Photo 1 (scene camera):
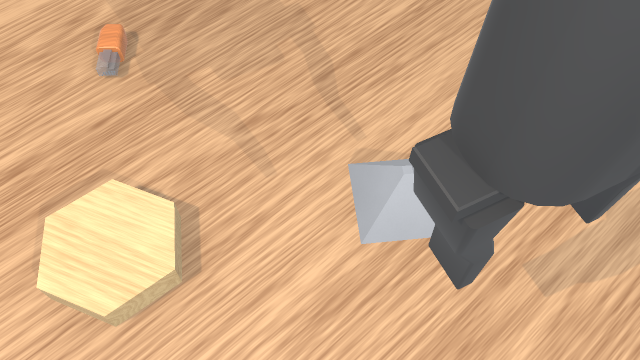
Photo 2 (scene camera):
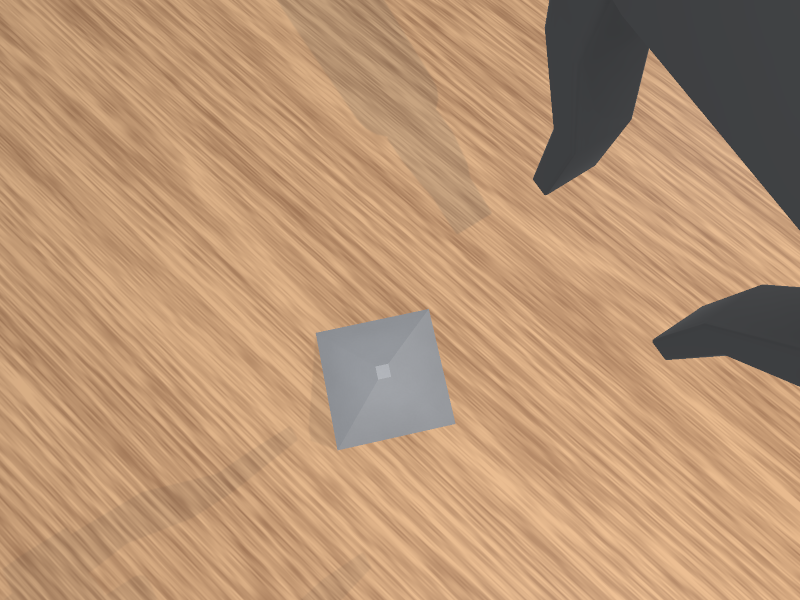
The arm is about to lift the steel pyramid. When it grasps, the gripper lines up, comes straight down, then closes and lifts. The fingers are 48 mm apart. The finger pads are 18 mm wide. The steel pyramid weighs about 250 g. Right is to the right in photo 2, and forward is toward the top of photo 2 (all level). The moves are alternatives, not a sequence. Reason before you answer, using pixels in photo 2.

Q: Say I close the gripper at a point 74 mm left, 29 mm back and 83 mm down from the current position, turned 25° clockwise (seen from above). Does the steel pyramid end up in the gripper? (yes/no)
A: Open fingertips: (358, 321) and (372, 439)
Their height above the table: 19 mm
Way in: clear.
The fingers overlap it by 12 mm from their tips.
They meet a corner or a slope.
That's too steep for friction to hold.
Answer: no

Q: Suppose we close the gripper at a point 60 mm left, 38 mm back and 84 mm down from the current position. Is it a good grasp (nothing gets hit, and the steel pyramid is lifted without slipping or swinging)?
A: Open fingertips: (368, 351) and (431, 452)
Their height above the table: 19 mm
Way in: a finger hits the steel pyramid at (356, 356).
Answer: No.
